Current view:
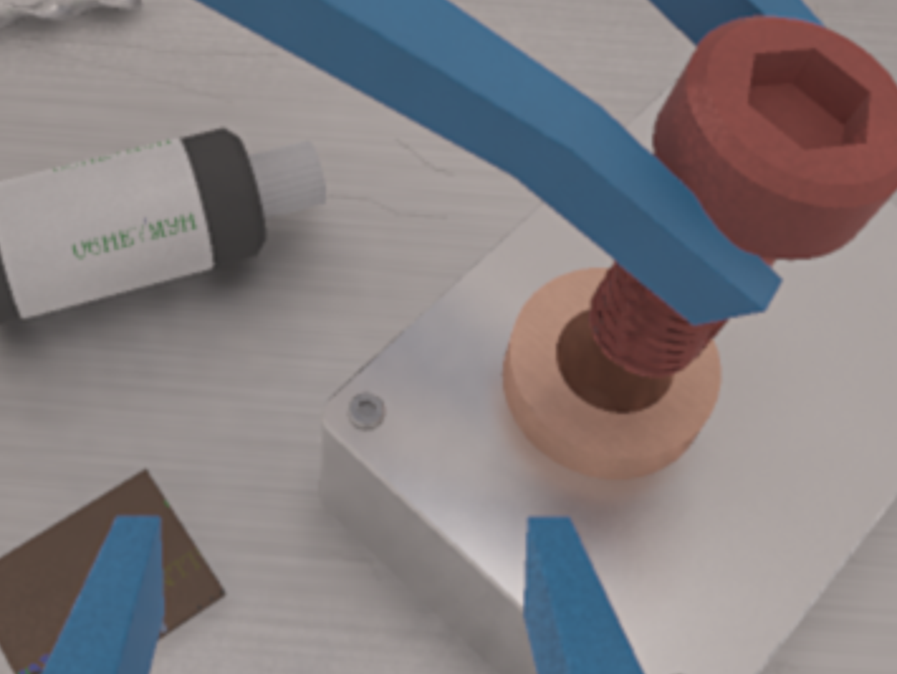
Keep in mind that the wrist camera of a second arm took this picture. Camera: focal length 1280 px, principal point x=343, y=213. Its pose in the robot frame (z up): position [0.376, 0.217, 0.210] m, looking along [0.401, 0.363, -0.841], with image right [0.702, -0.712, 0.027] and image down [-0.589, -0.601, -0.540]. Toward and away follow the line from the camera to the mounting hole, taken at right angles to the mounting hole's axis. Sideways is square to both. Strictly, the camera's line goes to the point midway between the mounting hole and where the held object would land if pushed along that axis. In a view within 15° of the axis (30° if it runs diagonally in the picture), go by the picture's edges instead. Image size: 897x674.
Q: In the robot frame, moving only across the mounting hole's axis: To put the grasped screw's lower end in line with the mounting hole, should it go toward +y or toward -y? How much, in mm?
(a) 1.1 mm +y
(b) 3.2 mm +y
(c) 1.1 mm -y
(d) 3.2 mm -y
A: a

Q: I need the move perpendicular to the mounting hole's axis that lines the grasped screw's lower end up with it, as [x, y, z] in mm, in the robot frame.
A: [-2.0, 1.1, 0.0]

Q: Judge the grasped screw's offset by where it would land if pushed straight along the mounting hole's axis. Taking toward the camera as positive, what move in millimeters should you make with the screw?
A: 1.7 mm

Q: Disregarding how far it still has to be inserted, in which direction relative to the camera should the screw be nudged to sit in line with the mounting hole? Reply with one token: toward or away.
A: toward
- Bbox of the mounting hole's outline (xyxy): [555, 306, 675, 413]
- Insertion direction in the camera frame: [-0.03, 0.54, 0.84]
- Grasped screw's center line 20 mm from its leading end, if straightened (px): x=681, y=249
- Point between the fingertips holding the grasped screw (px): x=791, y=209
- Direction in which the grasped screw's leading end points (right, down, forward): [-0.15, 0.55, 0.82]

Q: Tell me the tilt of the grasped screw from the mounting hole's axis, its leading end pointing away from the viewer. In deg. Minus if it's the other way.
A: -4.3

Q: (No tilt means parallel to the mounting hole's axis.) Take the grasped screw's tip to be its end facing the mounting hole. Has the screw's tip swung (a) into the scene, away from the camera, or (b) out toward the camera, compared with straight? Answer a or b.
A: b

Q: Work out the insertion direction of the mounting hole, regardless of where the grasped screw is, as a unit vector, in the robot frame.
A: [0.00, 0.00, -1.00]
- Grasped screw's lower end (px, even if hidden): x=643, y=326

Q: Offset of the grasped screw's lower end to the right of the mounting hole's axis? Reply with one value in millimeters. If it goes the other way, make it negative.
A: 1.6

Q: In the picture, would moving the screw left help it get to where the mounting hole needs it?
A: Yes
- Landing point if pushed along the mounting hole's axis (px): x=630, y=354

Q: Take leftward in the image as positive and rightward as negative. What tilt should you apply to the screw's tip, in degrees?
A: -5.8°
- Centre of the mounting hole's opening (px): x=615, y=358
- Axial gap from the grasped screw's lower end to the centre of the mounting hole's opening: 8.2 mm
